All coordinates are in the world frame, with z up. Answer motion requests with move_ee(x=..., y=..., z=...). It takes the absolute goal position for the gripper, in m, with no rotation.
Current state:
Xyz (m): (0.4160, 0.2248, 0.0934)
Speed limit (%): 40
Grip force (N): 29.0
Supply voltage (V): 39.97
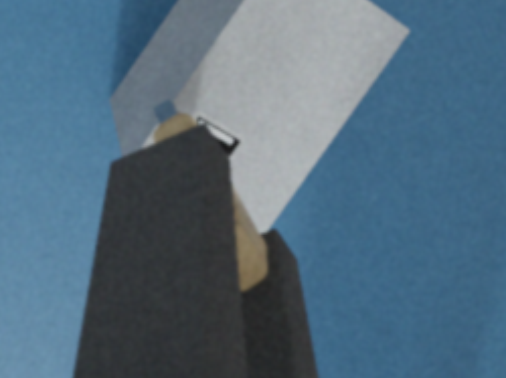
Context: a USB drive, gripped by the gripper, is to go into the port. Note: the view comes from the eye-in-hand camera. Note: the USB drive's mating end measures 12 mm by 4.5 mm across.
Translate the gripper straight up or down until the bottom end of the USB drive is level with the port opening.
move_ee(x=0.4160, y=0.2248, z=0.0895)
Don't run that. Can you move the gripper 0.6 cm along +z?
move_ee(x=0.4160, y=0.2248, z=0.0994)
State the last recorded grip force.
29.0 N
